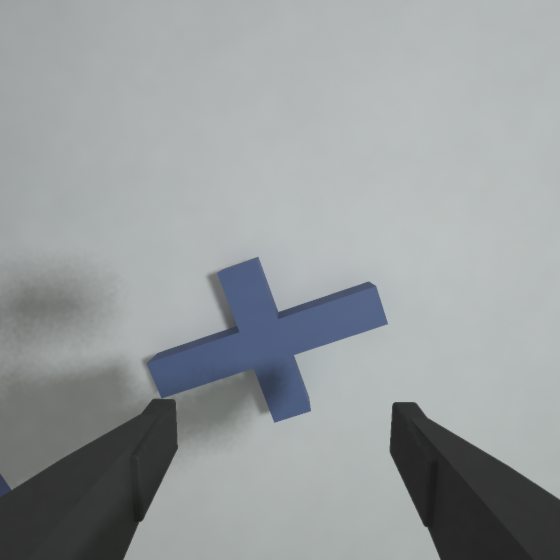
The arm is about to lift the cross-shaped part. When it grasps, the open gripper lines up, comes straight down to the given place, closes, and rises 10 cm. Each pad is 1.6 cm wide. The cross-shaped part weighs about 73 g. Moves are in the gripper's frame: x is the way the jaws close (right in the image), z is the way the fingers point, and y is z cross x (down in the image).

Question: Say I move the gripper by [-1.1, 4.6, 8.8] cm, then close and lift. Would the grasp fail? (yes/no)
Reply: no

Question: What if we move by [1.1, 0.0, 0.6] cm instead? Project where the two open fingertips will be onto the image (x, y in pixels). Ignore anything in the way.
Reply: [214, 415] and [417, 418]

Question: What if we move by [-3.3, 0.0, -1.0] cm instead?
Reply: [63, 442] and [295, 446]
